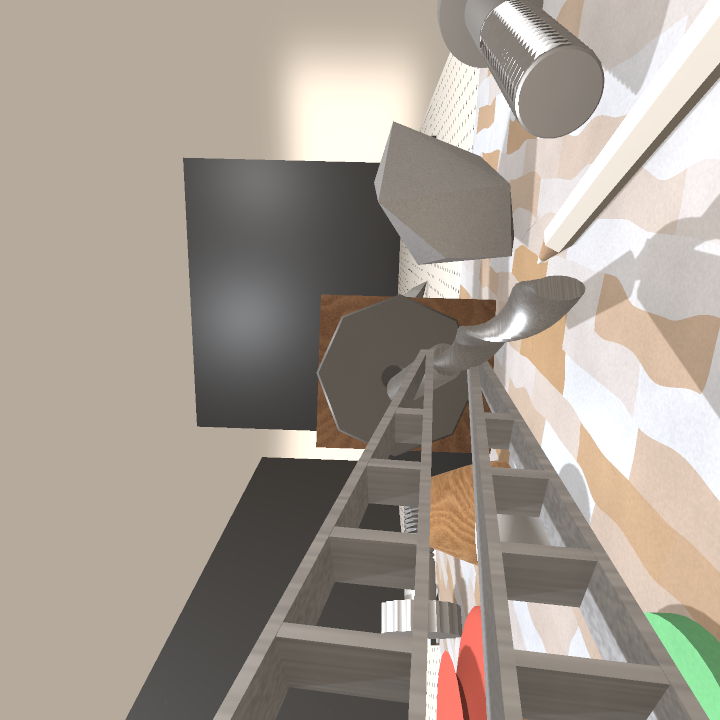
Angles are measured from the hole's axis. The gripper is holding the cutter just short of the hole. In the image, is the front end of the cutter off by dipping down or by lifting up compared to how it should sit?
down

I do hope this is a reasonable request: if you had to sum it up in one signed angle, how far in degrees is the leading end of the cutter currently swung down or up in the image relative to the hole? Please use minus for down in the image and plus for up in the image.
-15°

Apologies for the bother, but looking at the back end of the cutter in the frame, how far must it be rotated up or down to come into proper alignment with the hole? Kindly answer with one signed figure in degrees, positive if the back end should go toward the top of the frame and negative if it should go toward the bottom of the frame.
-15°

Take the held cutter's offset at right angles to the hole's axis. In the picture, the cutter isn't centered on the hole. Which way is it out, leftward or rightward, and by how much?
Leftward, 1.2 mm

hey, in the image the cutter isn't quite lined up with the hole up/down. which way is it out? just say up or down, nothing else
down

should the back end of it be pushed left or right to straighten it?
left

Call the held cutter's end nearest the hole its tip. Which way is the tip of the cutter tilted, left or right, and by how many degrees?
Left, 14 degrees
